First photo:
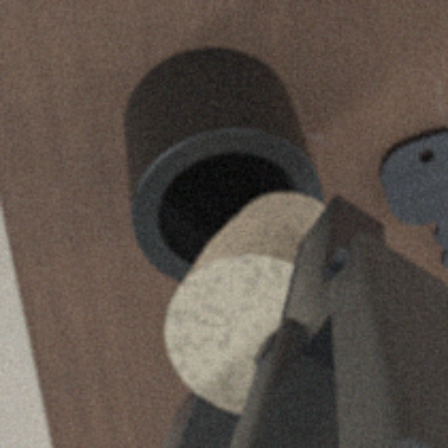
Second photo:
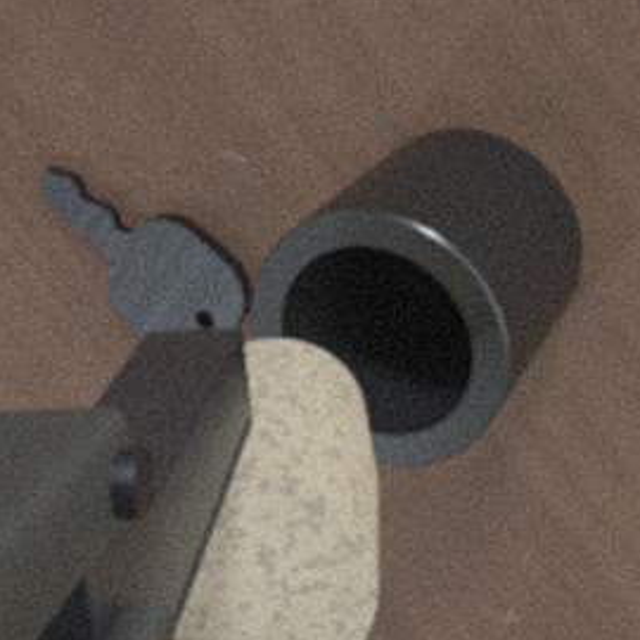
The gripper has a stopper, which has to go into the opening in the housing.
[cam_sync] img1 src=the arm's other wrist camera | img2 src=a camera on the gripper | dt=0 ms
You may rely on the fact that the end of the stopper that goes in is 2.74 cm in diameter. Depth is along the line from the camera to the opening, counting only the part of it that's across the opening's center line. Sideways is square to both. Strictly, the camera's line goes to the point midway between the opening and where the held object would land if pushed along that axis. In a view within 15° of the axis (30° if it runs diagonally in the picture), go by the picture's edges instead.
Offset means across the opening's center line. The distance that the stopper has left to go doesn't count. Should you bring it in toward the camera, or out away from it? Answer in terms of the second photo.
In toward the camera

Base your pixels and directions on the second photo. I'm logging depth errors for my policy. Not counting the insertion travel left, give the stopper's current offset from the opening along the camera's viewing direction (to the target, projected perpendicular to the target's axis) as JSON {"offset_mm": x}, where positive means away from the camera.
{"offset_mm": 9}

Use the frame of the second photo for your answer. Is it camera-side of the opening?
No.

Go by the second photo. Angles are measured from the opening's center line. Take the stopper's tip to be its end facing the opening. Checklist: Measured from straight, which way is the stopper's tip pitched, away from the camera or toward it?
The tip is pitched 15° away from the camera.

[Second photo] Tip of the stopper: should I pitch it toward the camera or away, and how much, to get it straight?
Toward, 15°

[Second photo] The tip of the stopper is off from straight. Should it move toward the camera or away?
toward

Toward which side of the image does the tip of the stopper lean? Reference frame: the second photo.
Left

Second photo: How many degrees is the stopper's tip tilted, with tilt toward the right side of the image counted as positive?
-15°

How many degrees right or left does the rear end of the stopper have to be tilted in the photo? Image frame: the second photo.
15° left.

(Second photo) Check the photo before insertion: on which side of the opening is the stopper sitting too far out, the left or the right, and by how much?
The left, 3 mm

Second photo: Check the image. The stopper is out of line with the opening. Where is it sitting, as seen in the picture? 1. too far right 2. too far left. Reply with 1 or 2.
2

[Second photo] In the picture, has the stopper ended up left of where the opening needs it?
Yes
